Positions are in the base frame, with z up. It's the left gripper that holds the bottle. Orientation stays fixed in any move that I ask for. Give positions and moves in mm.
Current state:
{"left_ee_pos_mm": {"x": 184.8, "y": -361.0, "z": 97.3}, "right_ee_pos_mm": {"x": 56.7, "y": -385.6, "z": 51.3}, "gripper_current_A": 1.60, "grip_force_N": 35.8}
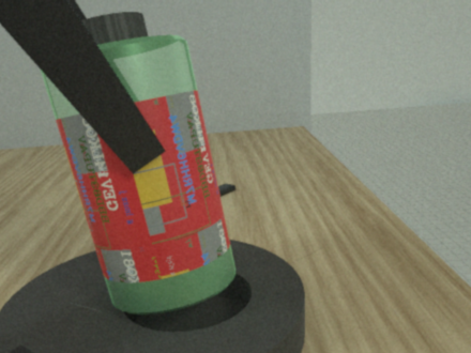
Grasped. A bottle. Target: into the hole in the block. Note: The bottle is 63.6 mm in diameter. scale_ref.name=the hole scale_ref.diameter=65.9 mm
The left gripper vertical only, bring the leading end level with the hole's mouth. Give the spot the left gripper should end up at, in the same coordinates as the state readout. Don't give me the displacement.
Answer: {"x": 184.8, "y": -361.0, "z": 92.2}

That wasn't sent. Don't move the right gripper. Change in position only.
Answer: {"x": 0.0, "y": 0.0, "z": 0.0}
